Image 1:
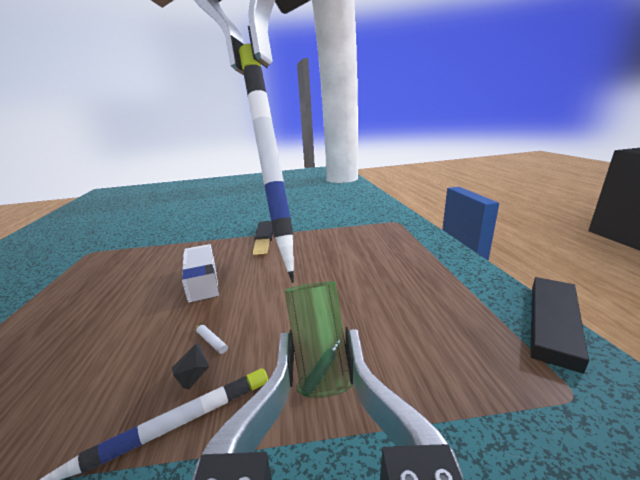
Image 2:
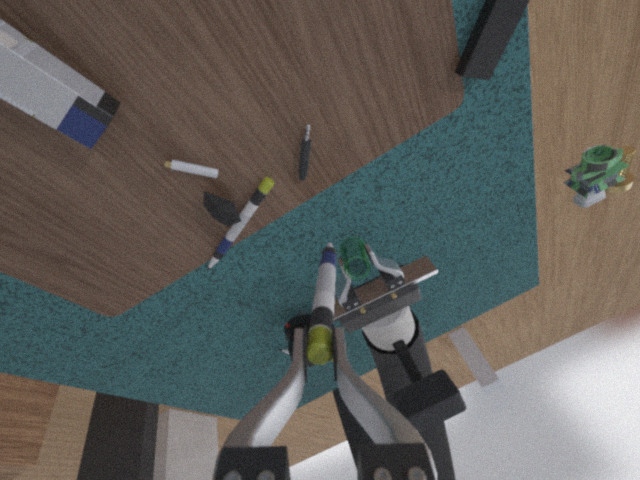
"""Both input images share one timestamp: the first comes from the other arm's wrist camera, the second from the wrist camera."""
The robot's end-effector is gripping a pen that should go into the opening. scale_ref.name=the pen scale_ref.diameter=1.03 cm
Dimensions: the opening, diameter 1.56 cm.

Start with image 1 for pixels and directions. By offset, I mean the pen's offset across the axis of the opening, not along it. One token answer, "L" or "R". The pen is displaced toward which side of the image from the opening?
L
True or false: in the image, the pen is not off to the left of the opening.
False
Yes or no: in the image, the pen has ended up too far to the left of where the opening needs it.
Yes
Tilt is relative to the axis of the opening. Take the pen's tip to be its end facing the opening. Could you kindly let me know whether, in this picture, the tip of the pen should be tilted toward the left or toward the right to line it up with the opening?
The tip should be tilted toward the left.
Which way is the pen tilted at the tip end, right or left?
Right
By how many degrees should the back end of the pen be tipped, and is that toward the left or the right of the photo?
2°, toward the right.
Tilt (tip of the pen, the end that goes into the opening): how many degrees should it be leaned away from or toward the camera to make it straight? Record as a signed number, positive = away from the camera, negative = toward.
3°
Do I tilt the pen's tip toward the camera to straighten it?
No.
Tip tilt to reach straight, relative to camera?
3° away from the camera.
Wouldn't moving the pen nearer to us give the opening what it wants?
Yes
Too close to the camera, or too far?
Too far.
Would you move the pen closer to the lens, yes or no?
Yes
